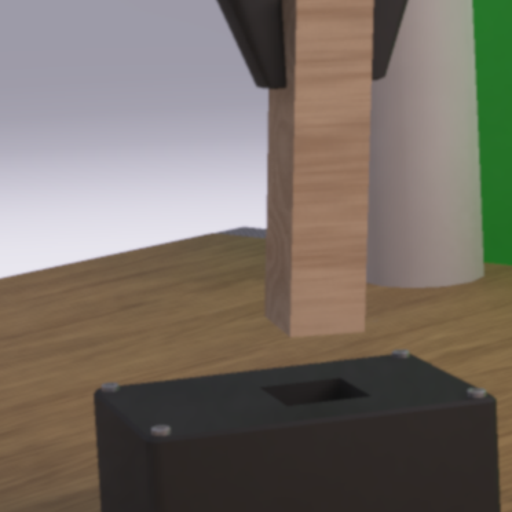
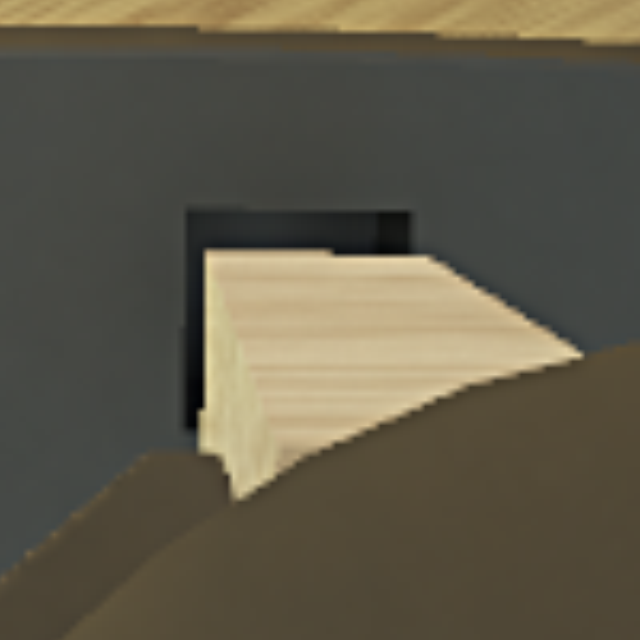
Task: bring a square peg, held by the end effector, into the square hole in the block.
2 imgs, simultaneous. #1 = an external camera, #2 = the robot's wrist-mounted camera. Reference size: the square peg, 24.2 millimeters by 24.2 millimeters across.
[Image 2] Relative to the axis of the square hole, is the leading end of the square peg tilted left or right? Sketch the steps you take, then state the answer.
Leading end at (313, 364)
30 mm back along its center line: (343, 413)
If it were straight, that would be at (356, 440)
The difference has a component of 13.3 px left
At about 10.5 px/mm, that's 13.3 / 10.5 = 1.3 mm
Its tail end leans asin(1.3 / 30) = 2° that way, so its leading end points right
Final answer: right

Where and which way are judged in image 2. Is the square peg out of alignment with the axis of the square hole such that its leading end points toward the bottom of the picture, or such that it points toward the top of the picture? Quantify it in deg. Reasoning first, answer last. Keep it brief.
Leading end at (313, 364)
30 mm back along its center line: (343, 413)
If it were straight, that would be at (356, 440)
The difference has a component of 26.8 px toward the top of the picture
At about 10.29 px/mm, that's 26.8 / 10.29 = 2.6 mm
Its tail end leans asin(2.6 / 30) = 5° that way, so its leading end points toward the bottom of the picture
Final answer: 5° down

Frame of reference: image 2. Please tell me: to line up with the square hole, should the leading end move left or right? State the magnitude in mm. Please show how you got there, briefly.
Leading end at (313, 364), square hole at (297, 322)
Gap along the axis ≈ 21.7 mm
Pushed straight in, it lands at (290, 321)
Its miss has a component of 7.3 px left
Scale that way ≈ 8.17 px/mm
Offset = 7.3 / 8.17 = 0.9 mm
Final answer: 0.9 mm right
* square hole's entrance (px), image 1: (314, 391)
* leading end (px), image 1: (313, 324)
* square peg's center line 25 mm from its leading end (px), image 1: (315, 246)
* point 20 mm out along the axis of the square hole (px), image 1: (311, 329)
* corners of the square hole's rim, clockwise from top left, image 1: (258, 387), (340, 377), (371, 396), (287, 406)
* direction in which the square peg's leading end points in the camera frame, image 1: [0.01, 0.98, 0.20]
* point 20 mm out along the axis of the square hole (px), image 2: (319, 362)
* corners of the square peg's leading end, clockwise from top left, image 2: (205, 252), (426, 256), (418, 472), (202, 470)
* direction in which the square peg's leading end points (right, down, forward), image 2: [0.04, -0.20, 0.98]
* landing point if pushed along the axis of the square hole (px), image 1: (317, 391)
